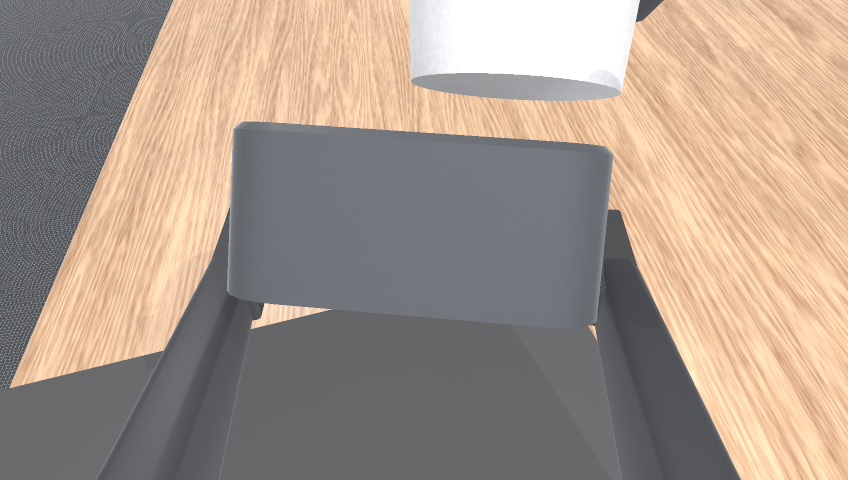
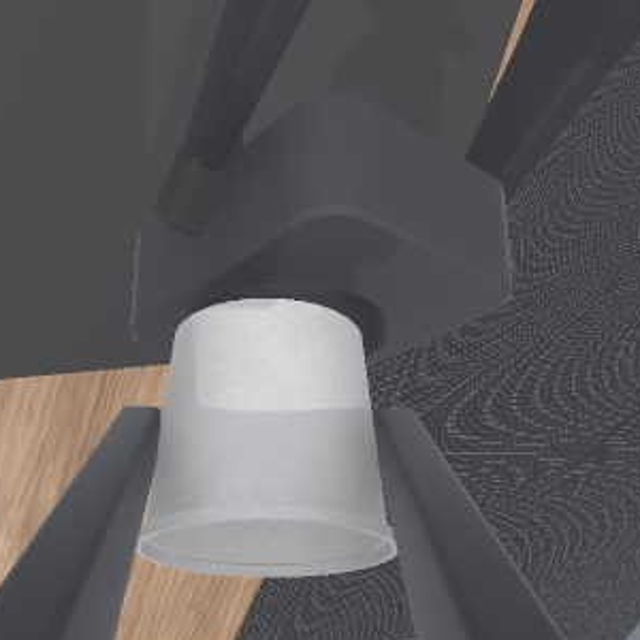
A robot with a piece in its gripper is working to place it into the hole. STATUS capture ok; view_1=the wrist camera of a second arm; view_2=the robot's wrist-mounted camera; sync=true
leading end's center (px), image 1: [513, 88]
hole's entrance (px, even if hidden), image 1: [438, 143]
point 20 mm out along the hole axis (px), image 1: [446, 25]
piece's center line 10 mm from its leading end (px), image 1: [519, 23]
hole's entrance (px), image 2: [285, 333]
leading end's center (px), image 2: [268, 342]
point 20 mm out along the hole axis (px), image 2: [285, 430]
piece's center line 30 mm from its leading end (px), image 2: [266, 509]
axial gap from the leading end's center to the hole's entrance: 9.0 mm
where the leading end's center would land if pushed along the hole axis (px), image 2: [268, 296]
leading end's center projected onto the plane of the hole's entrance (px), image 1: [509, 146]
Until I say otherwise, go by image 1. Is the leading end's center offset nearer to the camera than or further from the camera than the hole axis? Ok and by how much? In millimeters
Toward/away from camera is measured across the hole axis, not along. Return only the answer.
nearer, 9.5 mm
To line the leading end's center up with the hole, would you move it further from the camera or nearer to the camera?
further
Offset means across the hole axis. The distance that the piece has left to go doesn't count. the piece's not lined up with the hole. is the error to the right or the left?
to the right
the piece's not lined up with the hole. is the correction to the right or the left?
to the left
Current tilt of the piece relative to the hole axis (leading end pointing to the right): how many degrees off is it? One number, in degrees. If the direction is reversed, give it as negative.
0
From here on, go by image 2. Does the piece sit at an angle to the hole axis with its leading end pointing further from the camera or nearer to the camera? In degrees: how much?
0°
